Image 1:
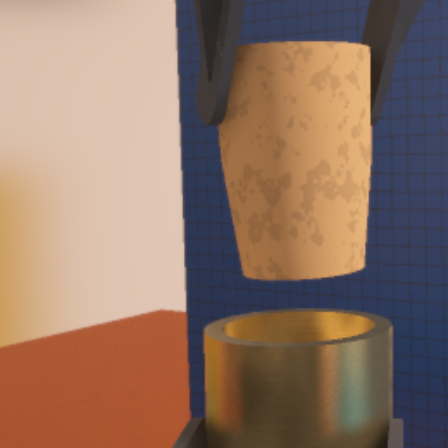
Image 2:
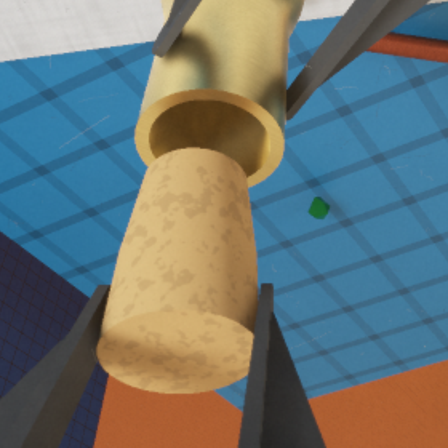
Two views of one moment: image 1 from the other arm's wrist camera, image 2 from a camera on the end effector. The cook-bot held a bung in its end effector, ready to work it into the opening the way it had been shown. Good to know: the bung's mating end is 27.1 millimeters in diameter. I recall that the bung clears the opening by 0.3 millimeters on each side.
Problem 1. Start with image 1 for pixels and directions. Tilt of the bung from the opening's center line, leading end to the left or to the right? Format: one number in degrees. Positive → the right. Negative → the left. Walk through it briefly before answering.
Leading end at [304, 269]
30 mm back along its center line: [294, 107]
If it were straight, that would be at [302, 107]
The difference has a component of 7.7 px to the left
At about 5.51 px/mm, that's 7.7 / 5.51 = 1.4 mm
Its back end leans asin(1.4 / 30) = 3° that way, so its leading end points to the right
Answer: 3
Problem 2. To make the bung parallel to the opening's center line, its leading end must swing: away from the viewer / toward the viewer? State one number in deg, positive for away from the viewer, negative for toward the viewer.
-1
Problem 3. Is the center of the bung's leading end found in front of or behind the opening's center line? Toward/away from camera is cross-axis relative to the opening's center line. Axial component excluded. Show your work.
Image 1: leading end at [304, 269], opening at [299, 325]
Image 2: leading end at [196, 183], opening at [210, 144]
Let g be the gap along the axis, d the offset away from image 1's camera, and s the offset to the right in image 1
s ≈ 1.0 mm
In image 1 it looks 10.3 mm out along the axis: 0.98 g + 0.2 d = 10.3
In image 2 it looks 8.8 mm out along the axis: 0.72 g + 0.67 d - 0.18 s = 8.8
Solving: g = 10.0 mm, d = 2.7 mm
Answer: behind
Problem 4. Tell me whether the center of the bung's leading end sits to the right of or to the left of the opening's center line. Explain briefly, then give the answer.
Leading end at [304, 269], opening at [299, 325]
Gap along the axis ≈ 10.0 mm
Pushed straight in, it lands at [304, 322]
Its miss has a component of 5.7 px to the right
Scale that way ≈ 5.45 px/mm
Offset = 5.7 / 5.45 = 1.0 mm
Answer: right
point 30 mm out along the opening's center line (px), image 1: [297, 161]
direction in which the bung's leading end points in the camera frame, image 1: [0.05, 0.99, 0.09]
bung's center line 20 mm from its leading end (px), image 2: [188, 260]
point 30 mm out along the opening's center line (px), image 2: [193, 253]
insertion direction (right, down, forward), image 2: [-0.02, -0.63, 0.78]
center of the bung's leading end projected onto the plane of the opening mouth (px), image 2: [201, 150]
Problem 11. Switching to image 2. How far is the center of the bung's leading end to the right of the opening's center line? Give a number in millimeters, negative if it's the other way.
-1.7
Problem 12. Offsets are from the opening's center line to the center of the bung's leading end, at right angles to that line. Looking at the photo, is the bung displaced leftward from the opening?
Yes
